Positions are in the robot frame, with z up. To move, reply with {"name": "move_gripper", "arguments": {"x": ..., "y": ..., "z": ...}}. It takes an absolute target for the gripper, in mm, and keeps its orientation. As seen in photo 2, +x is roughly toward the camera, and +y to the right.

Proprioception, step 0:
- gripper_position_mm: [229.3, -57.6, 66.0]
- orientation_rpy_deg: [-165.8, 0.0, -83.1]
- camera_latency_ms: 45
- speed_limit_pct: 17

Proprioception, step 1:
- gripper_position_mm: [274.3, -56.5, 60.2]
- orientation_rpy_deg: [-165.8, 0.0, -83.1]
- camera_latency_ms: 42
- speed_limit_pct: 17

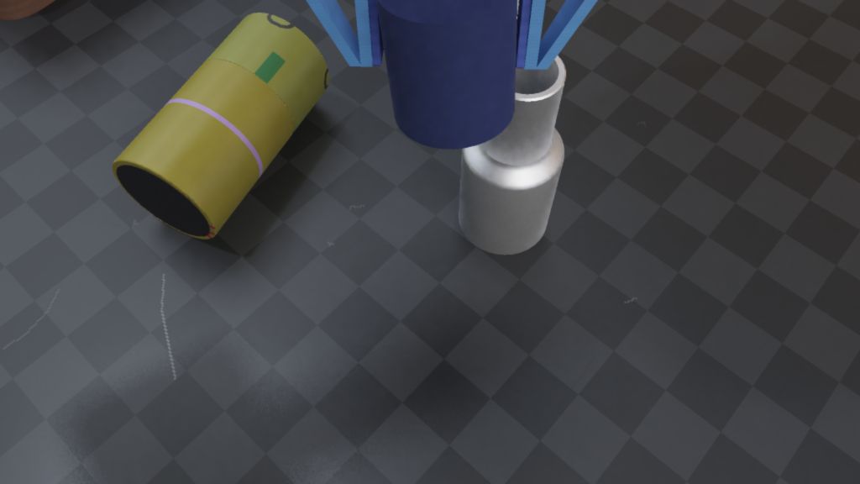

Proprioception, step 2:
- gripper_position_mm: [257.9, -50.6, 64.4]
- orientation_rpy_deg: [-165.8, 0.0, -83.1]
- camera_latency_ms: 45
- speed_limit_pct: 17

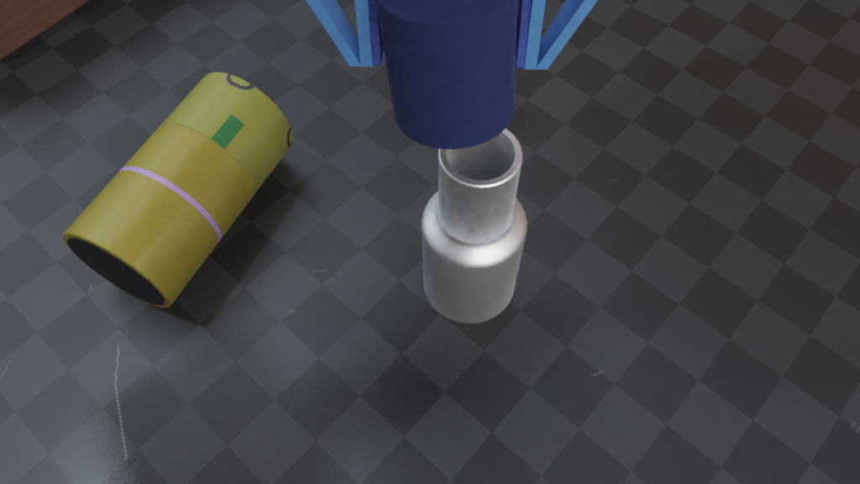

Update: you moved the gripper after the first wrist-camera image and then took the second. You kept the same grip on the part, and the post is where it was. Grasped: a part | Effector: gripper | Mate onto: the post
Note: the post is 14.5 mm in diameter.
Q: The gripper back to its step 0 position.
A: {"name": "move_gripper", "arguments": {"x": 229.3, "y": -57.6, "z": 66.0}}
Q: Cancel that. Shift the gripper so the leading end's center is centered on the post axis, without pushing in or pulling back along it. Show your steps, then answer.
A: Now at [257.9, -50.6, 64.4]
Move by [2.4, 5.1, 0.0]
x: 257.9 + 2.4 = 260.3
y: -50.6 + 5.1 = -45.5
z: 64.4 + 0.0 = 64.4
Answer: {"name": "move_gripper", "arguments": {"x": 260.3, "y": -45.5, "z": 64.4}}
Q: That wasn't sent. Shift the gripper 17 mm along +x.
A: {"name": "move_gripper", "arguments": {"x": 274.9, "y": -50.6, "z": 64.4}}
